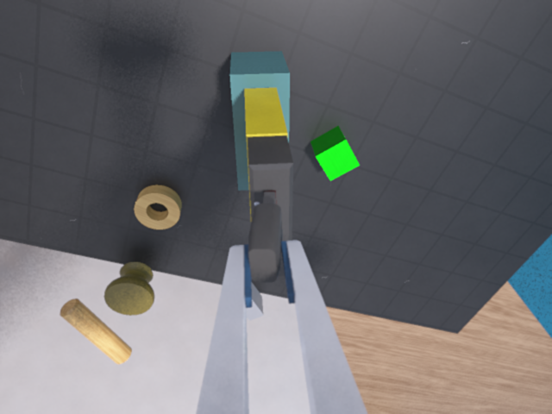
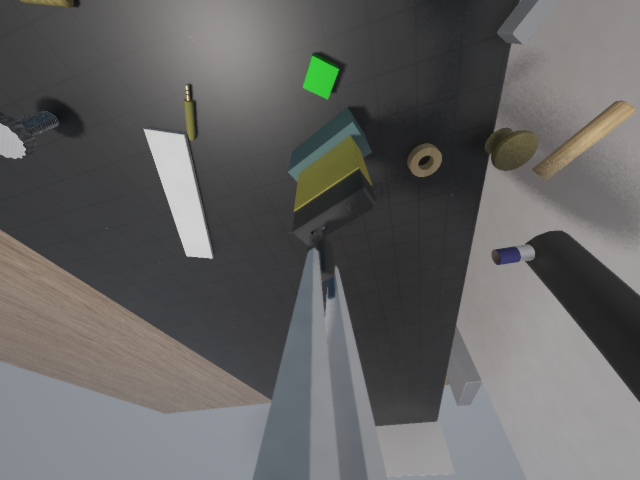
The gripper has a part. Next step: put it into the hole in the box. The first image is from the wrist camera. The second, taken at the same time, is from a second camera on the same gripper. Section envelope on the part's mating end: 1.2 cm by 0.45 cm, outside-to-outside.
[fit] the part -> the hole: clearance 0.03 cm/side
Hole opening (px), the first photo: (269, 203)
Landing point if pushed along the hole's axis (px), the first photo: (270, 200)
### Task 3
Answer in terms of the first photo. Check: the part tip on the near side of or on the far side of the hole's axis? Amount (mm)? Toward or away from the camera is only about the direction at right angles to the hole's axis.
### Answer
1.6 mm to the near side
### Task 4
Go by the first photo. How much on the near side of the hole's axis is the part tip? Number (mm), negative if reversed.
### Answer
1.6
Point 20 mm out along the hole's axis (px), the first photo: (273, 233)
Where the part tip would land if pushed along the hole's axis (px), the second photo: (317, 231)
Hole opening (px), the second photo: (318, 230)
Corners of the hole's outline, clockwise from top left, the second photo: (309, 232), (323, 224), (328, 228), (314, 236)
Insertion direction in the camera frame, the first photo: [-0.08, -0.57, 0.82]
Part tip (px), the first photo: (270, 204)
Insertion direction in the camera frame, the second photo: [-0.02, -0.68, 0.74]
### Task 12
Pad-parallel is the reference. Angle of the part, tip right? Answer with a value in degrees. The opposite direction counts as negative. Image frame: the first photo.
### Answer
8
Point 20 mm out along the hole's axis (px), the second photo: (319, 250)
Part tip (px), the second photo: (317, 234)
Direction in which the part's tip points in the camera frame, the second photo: [-0.10, -0.75, 0.66]
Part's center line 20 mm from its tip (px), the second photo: (319, 256)
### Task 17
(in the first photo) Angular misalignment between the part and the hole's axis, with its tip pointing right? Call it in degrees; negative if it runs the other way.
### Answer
8
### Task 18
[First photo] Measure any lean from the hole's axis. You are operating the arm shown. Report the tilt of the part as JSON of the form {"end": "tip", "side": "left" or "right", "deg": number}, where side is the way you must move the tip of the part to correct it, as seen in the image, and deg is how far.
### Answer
{"end": "tip", "side": "left", "deg": 8}
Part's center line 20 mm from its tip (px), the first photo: (266, 235)
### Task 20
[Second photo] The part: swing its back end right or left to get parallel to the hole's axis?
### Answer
Left
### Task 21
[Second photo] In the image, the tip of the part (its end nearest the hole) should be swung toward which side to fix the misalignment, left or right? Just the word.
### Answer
right
